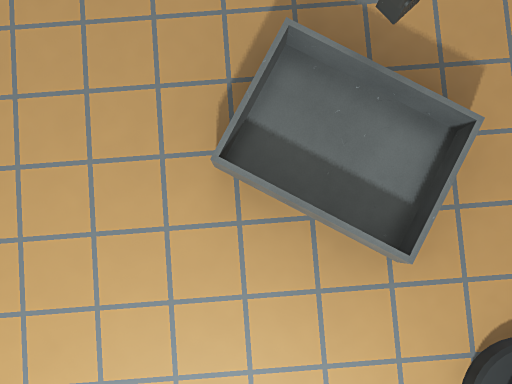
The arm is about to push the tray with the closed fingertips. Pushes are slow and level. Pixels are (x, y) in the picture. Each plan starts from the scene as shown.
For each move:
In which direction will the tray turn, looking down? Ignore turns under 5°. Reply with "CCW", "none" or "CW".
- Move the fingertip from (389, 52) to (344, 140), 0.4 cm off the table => none
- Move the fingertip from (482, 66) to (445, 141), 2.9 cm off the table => CW
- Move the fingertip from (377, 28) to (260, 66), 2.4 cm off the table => CCW
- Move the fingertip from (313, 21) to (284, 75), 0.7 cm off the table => CCW
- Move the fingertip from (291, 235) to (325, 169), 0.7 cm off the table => none
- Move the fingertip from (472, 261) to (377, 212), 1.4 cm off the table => CW
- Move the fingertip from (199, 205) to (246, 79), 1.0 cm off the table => CW
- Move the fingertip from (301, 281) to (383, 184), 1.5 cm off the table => CCW
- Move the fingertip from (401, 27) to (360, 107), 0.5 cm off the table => none
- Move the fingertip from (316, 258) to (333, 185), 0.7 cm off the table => none
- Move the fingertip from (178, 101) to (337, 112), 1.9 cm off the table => CW
